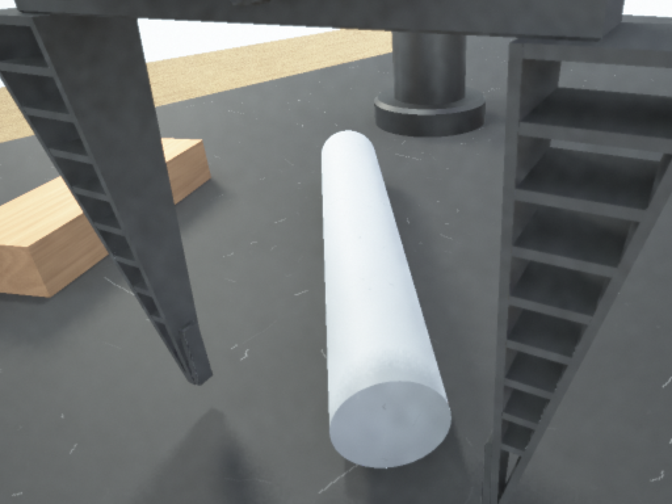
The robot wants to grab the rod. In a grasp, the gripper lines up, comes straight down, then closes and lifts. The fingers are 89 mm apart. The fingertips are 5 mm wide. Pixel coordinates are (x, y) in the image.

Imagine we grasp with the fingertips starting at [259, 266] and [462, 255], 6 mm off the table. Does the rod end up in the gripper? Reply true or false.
true
